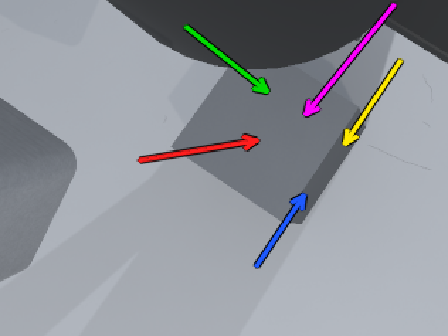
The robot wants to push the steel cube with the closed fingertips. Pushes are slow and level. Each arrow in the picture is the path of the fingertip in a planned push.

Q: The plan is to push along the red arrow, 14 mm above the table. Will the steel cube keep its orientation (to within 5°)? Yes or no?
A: Yes

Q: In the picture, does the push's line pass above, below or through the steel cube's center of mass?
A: Through it

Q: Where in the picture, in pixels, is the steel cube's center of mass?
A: (277, 136)

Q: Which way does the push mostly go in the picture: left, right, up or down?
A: right

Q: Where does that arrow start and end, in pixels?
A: From (140, 160) to (256, 140)
